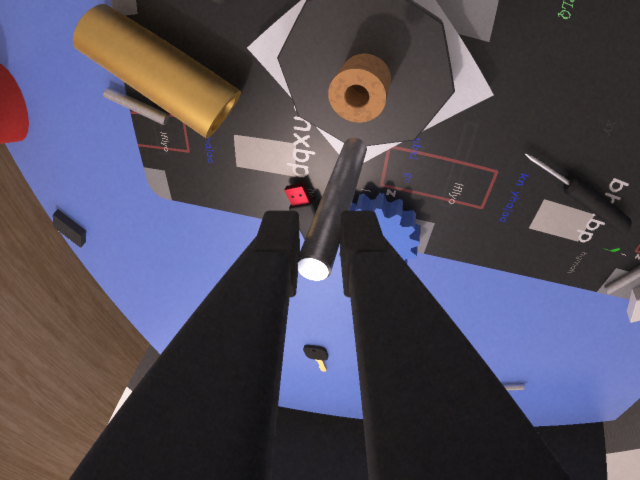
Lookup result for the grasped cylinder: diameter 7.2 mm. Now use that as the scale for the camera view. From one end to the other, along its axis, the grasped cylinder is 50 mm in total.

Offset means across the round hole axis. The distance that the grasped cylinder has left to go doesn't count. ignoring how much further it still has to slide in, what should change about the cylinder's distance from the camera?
make it closer
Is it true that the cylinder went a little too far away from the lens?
Yes
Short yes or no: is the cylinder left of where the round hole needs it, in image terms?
No
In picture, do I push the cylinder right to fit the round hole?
No
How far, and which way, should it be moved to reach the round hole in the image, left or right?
5.6 mm left
